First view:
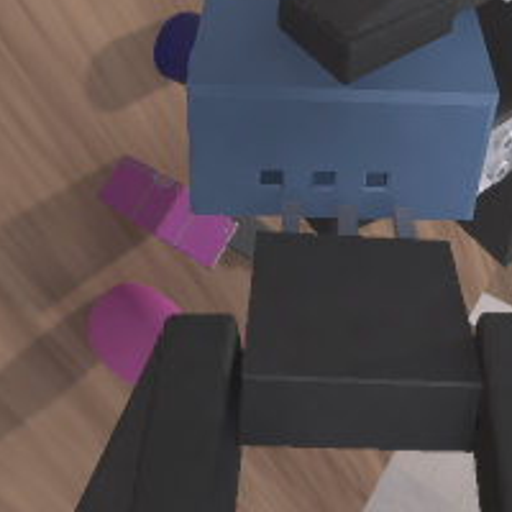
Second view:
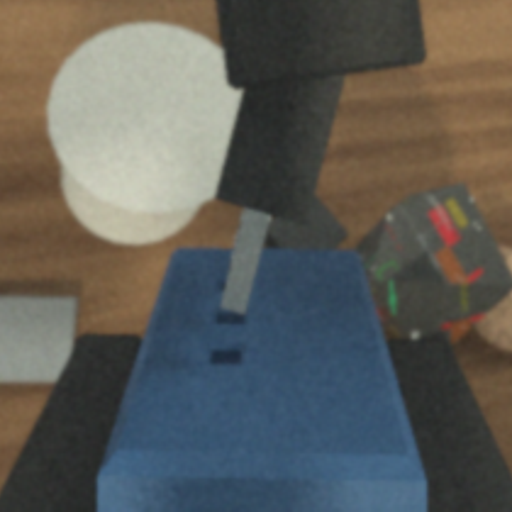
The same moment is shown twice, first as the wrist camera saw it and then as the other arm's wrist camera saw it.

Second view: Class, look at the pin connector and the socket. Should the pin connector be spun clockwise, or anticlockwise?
anticlockwise

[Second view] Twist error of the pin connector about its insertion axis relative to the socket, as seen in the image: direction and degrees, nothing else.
clockwise 2°

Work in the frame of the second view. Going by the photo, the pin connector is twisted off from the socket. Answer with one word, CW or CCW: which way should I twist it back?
CCW

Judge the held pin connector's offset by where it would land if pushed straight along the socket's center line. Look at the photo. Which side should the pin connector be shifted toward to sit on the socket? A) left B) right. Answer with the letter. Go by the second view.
A

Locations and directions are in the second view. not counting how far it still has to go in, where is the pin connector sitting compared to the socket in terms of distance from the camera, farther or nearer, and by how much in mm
nearer, 3.2 mm

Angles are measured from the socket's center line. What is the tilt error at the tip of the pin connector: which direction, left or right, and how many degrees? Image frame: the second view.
Left, 14°

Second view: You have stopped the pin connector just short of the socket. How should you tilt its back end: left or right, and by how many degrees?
Left, 14°

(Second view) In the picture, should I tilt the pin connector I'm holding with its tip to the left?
No

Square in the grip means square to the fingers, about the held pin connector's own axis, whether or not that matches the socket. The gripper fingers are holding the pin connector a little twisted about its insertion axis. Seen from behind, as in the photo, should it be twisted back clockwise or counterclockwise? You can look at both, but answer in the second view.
Counterclockwise

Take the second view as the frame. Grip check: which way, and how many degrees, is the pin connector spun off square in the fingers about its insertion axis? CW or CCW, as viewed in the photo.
CW 6°
